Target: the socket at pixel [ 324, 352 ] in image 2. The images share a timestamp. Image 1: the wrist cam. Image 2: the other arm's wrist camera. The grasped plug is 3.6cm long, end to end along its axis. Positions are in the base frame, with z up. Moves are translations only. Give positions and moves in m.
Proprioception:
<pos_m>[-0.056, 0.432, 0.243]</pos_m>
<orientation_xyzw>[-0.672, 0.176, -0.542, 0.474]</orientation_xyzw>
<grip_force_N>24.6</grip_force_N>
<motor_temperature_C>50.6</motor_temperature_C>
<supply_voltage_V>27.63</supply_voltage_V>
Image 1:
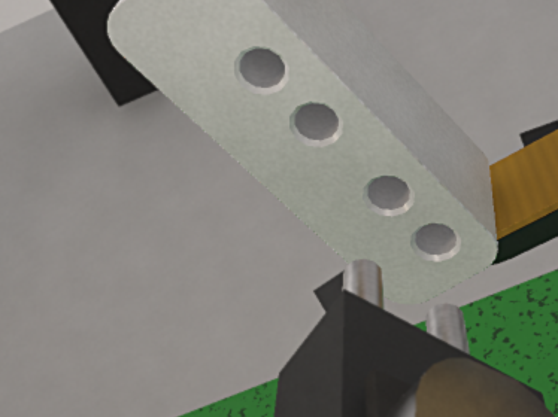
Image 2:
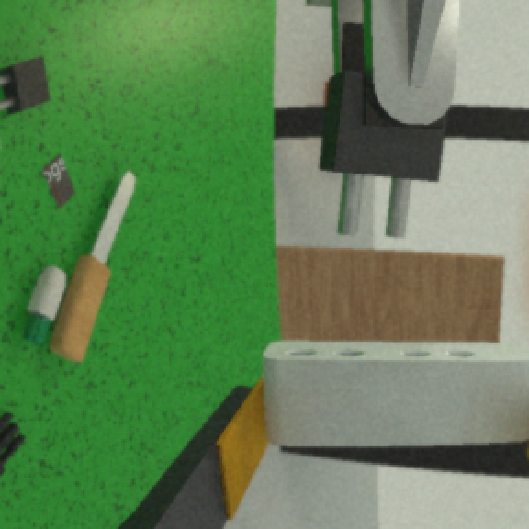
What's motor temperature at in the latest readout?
50.6 C
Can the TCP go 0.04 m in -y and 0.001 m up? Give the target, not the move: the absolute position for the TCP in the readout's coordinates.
[-0.056, 0.392, 0.244]
